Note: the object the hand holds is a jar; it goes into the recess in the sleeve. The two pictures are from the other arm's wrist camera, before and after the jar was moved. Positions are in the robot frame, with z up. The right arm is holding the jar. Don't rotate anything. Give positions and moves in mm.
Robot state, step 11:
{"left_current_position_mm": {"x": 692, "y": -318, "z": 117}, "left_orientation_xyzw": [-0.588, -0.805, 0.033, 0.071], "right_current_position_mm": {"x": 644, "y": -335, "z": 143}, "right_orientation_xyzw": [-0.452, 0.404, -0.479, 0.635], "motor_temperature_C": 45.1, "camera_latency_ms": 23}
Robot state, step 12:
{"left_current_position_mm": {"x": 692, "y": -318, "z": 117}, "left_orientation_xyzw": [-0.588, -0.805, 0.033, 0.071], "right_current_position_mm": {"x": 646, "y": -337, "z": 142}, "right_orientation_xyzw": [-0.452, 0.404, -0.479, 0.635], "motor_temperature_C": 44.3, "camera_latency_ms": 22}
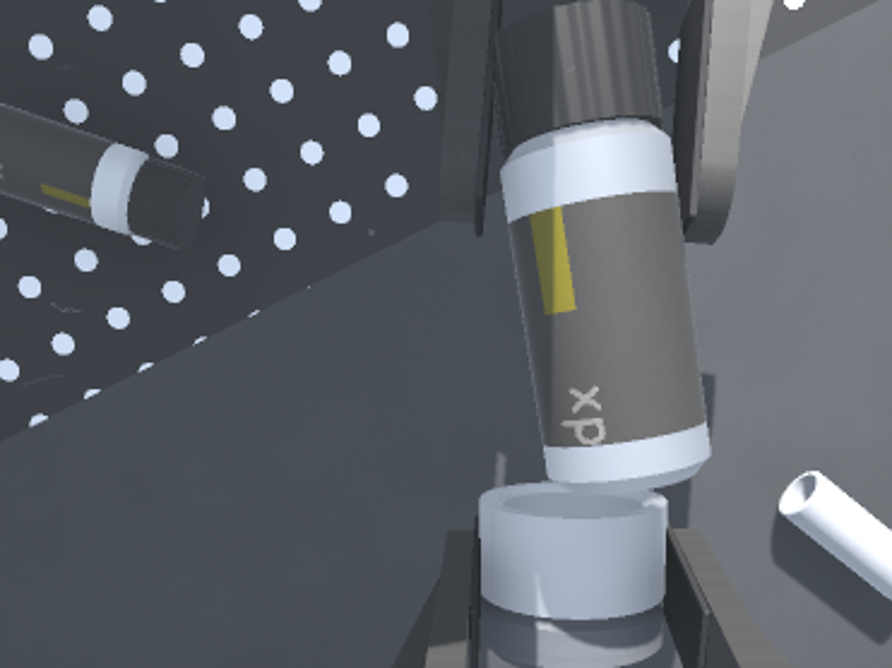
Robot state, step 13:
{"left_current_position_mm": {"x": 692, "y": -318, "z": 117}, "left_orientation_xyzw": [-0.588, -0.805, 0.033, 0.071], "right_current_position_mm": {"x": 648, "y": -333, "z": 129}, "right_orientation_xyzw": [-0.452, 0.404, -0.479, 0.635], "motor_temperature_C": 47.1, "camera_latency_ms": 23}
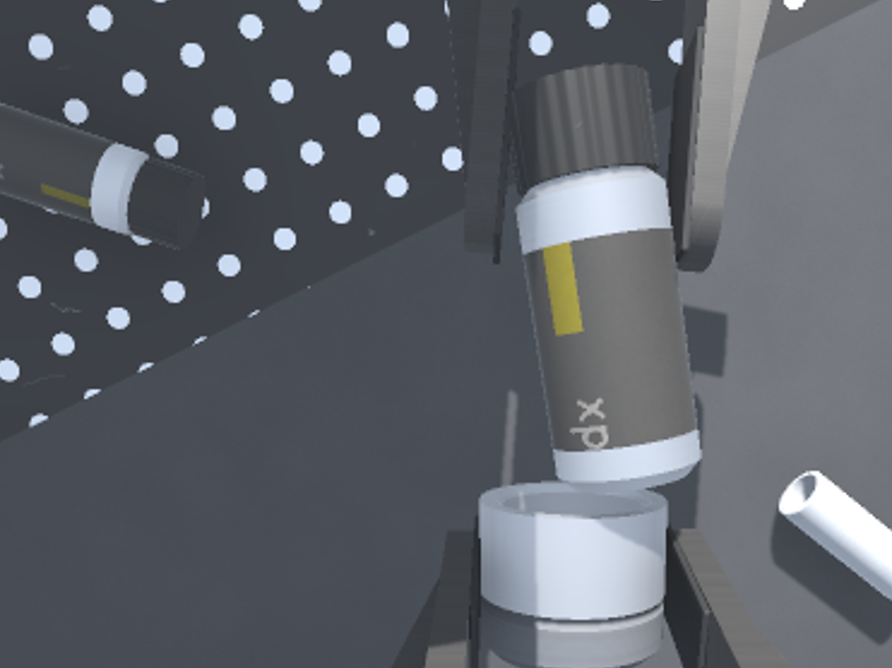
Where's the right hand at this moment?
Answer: {"x": 648, "y": -333, "z": 129}
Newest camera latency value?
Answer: 23 ms
